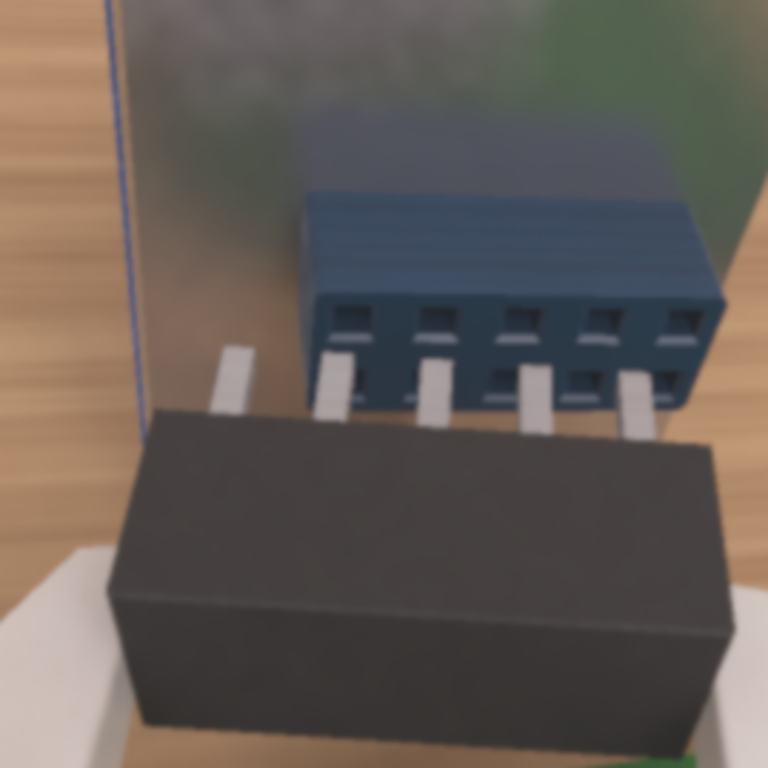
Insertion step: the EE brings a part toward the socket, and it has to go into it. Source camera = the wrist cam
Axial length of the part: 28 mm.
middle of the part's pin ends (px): [434, 406]
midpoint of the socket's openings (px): [514, 356]
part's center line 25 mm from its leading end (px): [418, 653]
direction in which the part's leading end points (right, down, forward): [0.05, -0.78, 0.62]
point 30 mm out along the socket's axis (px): [575, 613]
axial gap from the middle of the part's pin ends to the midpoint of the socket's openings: 13.2 mm
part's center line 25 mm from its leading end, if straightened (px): [478, 657]
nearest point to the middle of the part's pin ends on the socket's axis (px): [538, 458]
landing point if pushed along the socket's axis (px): [415, 300]
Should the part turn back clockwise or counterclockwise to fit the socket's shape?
clockwise
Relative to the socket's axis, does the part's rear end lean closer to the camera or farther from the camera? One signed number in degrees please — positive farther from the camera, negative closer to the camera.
-4
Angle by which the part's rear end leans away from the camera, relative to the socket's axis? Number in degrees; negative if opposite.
-4
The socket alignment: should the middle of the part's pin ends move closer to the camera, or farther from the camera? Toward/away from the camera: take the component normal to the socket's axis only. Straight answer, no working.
farther
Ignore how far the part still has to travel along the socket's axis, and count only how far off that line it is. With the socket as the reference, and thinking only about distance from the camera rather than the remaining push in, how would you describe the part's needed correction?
Further from the camera
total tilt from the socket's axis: 10 degrees
